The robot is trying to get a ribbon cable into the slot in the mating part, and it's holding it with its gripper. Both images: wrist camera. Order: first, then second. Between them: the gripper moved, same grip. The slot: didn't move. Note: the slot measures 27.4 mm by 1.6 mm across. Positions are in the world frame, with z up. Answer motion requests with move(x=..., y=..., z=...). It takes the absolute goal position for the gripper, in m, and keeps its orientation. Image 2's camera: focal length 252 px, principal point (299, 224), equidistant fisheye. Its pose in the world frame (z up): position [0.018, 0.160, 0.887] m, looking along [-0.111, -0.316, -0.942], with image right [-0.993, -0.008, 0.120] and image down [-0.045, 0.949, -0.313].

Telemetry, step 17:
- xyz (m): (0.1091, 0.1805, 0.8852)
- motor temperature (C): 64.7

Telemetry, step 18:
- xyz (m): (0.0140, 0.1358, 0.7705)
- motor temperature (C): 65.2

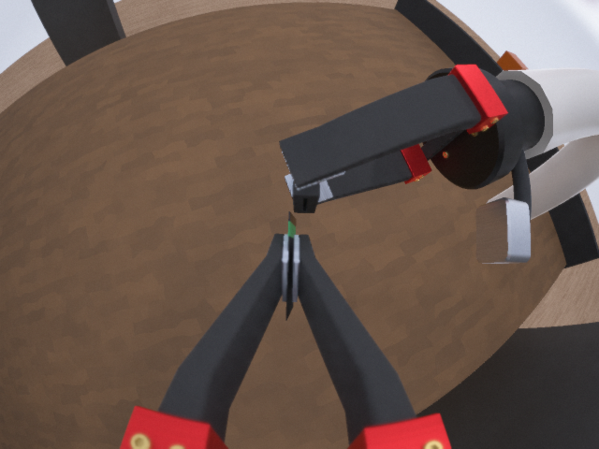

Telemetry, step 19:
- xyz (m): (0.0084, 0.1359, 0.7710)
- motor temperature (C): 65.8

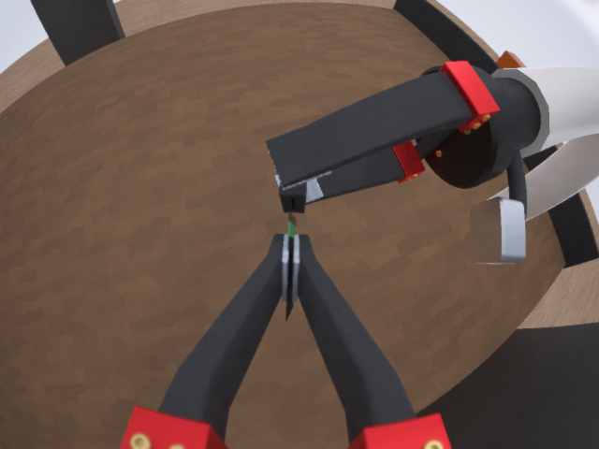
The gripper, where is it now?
(0.0084, 0.1359, 0.7710)
